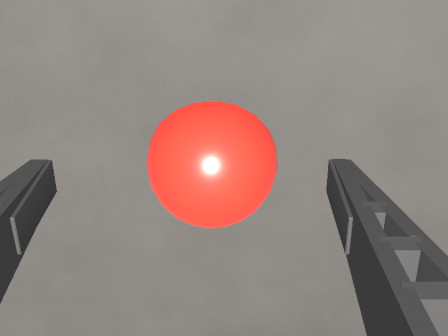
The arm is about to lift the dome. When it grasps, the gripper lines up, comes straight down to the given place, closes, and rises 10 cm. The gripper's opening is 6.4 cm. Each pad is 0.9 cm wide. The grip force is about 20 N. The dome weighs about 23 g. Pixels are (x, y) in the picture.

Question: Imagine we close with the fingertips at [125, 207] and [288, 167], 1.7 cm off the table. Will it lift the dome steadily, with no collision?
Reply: No
